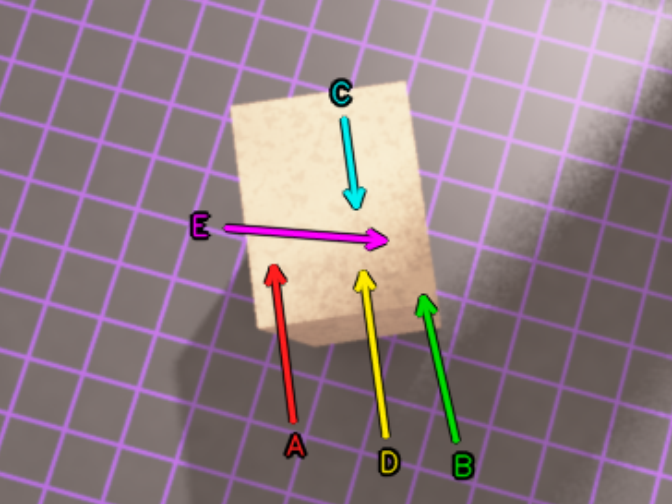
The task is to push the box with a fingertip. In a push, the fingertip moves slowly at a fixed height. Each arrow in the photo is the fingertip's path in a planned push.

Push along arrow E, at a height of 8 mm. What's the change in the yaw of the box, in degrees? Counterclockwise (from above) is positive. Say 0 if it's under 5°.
-54
